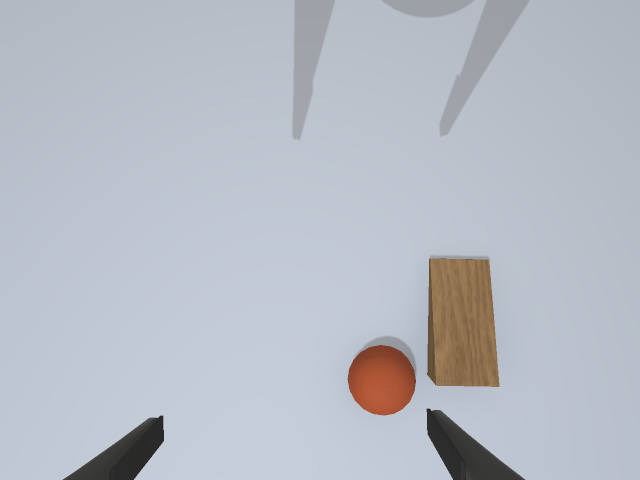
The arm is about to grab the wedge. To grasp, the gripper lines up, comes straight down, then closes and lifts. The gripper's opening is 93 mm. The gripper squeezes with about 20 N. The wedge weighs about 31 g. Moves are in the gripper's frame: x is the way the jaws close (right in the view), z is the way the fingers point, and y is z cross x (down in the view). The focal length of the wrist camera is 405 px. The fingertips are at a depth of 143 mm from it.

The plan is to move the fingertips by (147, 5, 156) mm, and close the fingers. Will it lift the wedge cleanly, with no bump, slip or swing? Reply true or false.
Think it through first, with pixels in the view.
Open fingertips: (444, 332) and (569, 329)
Their height above the table: 8 mm
Way in: a finger hits the wedge at (446, 340).
Answer: false
